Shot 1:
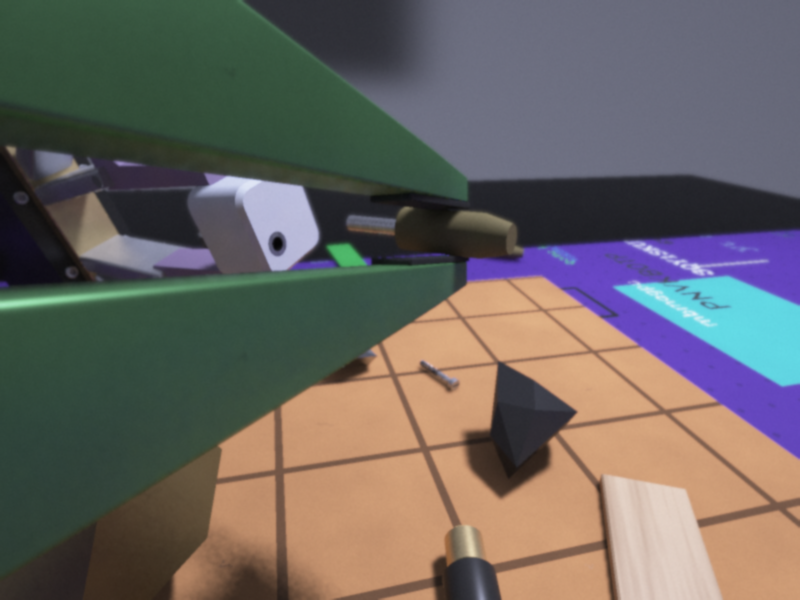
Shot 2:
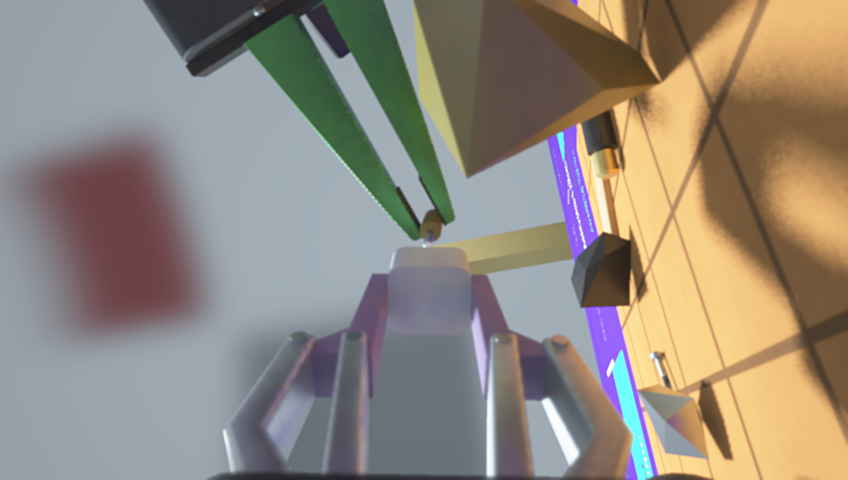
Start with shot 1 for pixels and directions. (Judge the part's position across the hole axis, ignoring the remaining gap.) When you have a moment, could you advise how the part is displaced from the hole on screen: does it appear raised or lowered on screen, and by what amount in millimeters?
Raised, 6.4 mm
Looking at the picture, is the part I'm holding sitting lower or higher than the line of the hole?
higher
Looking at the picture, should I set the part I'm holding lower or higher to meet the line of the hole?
lower
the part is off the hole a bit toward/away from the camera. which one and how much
toward, 0.9 mm
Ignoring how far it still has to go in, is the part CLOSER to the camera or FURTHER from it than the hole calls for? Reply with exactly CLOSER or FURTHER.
CLOSER
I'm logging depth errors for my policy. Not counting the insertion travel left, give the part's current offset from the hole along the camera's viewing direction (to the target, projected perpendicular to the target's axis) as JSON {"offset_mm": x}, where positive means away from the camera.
{"offset_mm": -0.9}
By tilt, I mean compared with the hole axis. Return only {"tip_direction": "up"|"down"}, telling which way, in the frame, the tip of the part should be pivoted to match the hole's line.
{"tip_direction": "down"}
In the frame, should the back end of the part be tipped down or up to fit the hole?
up
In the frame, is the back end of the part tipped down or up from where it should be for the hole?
down
